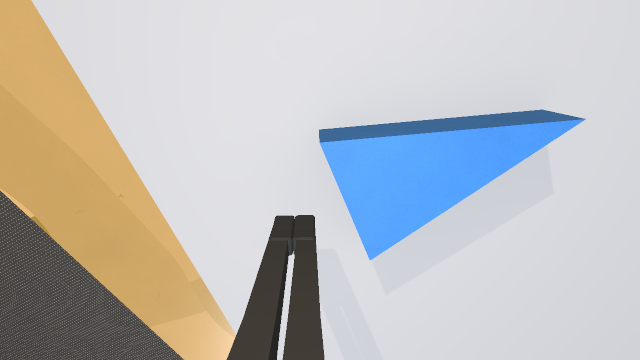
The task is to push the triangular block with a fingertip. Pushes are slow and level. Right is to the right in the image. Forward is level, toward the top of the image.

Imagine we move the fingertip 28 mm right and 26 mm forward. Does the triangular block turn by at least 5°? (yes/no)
yes

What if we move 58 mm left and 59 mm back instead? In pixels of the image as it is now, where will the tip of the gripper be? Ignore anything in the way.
(183, 325)
